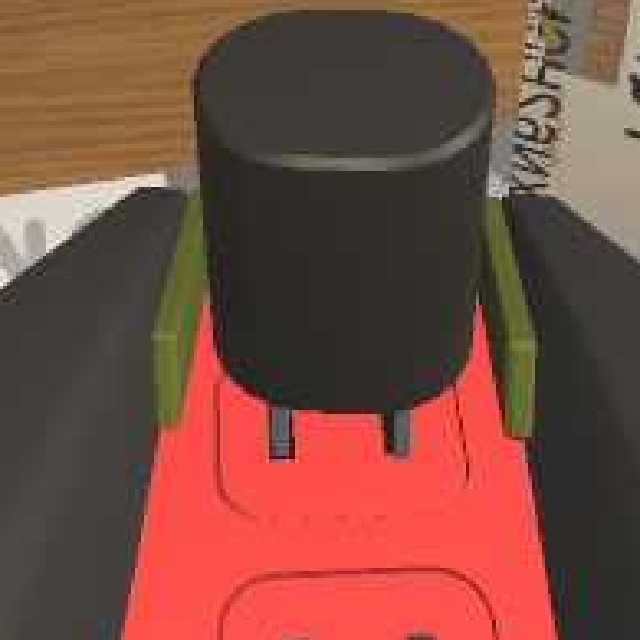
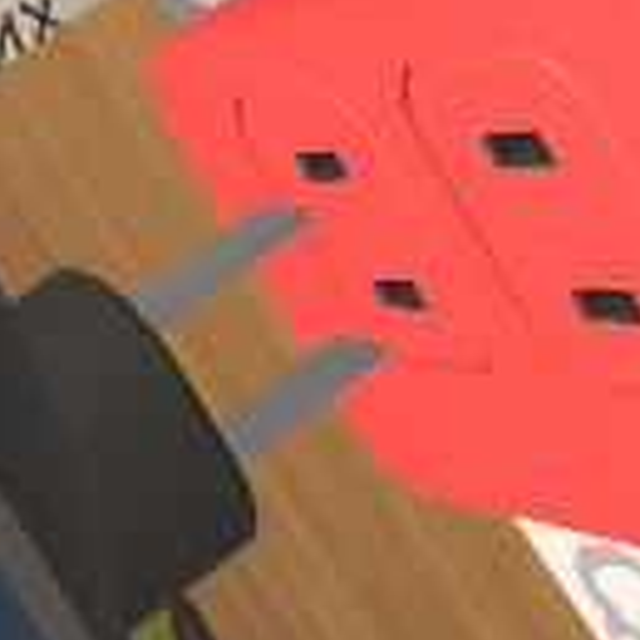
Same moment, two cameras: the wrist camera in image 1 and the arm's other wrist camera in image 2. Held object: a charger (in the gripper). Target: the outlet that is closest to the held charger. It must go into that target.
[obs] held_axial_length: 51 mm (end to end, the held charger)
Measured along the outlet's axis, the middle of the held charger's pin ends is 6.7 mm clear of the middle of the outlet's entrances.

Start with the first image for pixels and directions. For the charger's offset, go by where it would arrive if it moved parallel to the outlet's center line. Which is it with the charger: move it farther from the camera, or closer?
Move it farther from the camera, 5.3 mm.
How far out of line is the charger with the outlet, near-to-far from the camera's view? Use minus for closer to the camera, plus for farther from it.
-5.3 mm
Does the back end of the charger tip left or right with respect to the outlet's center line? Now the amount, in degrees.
0°
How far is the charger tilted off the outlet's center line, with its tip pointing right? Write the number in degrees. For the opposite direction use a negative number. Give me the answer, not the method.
0
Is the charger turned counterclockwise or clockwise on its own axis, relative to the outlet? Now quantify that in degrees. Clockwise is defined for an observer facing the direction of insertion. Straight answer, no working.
5° clockwise
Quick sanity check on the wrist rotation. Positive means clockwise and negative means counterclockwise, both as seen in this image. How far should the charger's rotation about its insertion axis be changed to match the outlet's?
-5°
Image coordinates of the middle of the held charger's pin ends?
(341, 434)
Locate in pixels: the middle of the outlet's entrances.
(337, 427)
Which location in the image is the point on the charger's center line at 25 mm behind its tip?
(342, 282)
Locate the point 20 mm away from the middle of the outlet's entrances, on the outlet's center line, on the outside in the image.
(338, 315)
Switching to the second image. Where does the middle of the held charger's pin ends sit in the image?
(328, 276)
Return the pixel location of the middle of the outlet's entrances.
(359, 231)
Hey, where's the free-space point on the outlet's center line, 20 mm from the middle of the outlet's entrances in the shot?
(171, 367)
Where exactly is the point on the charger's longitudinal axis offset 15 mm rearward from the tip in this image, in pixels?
(181, 384)
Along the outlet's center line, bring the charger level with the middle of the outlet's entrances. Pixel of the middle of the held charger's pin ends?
(391, 230)
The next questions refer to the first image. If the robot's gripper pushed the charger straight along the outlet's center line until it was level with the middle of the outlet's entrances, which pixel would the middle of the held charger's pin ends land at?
(341, 469)
